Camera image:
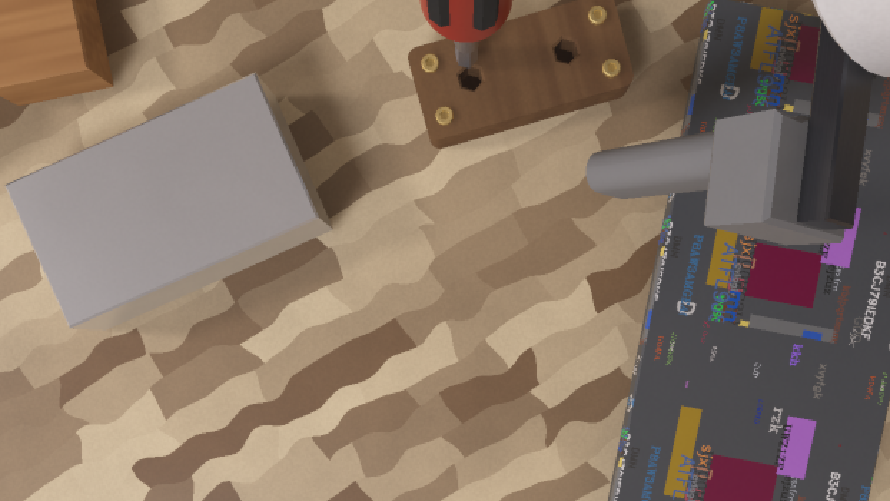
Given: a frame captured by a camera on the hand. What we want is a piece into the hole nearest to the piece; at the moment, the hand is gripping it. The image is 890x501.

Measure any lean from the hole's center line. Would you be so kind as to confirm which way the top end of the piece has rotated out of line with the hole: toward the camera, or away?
Away
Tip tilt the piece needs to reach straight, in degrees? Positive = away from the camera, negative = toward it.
+2°
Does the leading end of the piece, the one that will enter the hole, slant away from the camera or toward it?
toward
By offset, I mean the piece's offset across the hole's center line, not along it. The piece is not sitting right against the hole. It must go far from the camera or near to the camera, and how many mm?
Near to the camera, by 4.5 mm.
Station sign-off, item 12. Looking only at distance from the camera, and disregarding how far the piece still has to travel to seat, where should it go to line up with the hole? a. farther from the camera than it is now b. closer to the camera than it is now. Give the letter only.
b
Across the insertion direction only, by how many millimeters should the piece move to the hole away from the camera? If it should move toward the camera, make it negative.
-4.5 mm
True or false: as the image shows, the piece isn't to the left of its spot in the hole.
False
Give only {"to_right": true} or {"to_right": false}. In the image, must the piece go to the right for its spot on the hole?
{"to_right": true}
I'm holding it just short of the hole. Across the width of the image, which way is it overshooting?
To the left.
